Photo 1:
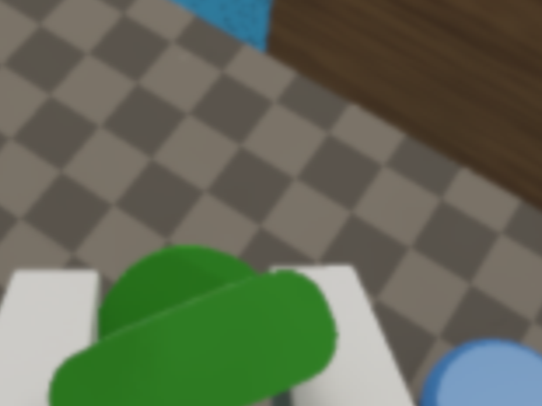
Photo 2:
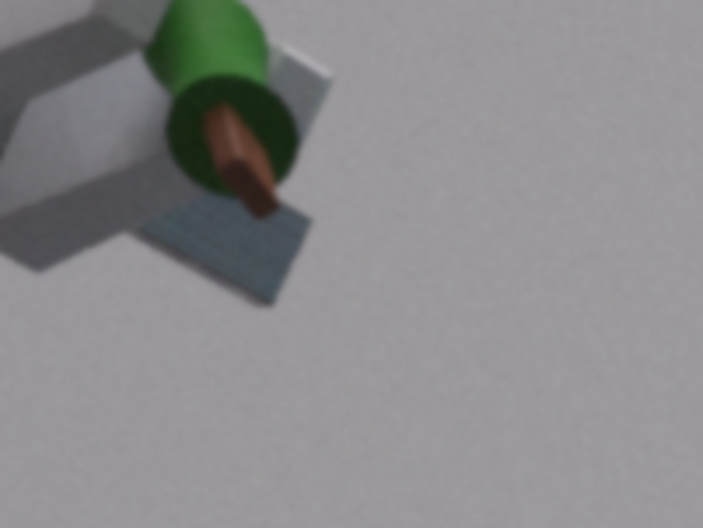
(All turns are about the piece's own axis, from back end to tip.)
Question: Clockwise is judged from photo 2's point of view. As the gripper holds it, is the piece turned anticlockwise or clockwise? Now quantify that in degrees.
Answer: Clockwise, 21 deg

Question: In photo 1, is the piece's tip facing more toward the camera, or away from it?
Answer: Away
